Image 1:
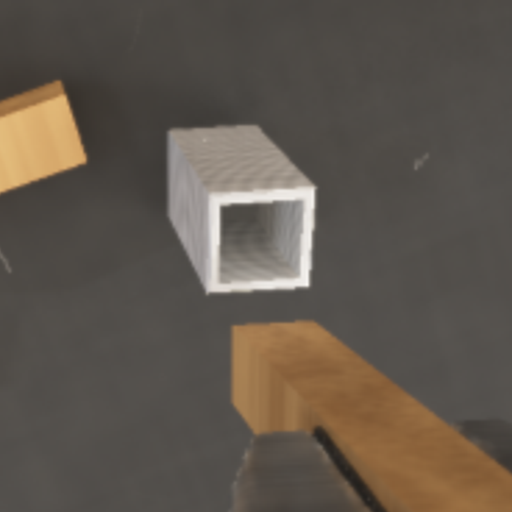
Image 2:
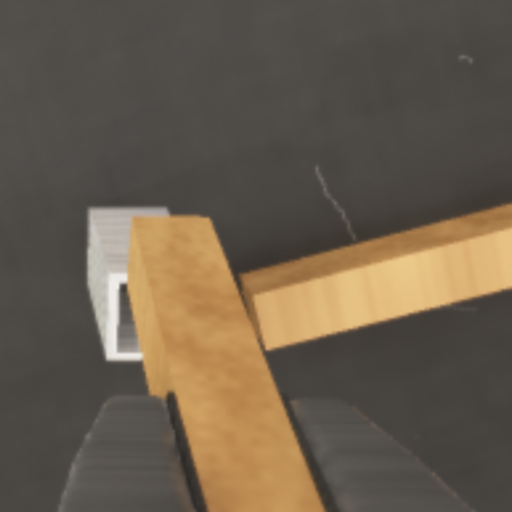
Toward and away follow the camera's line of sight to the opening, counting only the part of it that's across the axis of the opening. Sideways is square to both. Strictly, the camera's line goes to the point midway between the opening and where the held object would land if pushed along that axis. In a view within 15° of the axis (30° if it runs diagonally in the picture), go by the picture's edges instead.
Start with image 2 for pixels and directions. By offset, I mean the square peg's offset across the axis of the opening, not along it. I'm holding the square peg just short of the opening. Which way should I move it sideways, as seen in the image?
Left.

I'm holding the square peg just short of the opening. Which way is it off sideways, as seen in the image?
Right.

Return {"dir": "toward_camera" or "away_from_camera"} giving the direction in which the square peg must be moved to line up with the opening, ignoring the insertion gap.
{"dir": "away_from_camera"}

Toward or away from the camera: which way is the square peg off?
Toward the camera

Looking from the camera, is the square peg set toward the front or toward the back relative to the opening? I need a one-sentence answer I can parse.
It is set toward the front.

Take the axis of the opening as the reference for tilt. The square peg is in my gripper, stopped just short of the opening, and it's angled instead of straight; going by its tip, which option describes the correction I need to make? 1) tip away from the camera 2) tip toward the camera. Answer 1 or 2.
1

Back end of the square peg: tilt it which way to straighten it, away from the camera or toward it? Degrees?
Toward the camera, 9°

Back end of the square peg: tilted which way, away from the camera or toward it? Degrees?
Away from the camera, 9°

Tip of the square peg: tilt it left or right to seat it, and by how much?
Left by 5°

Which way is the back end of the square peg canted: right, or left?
It's canted left.
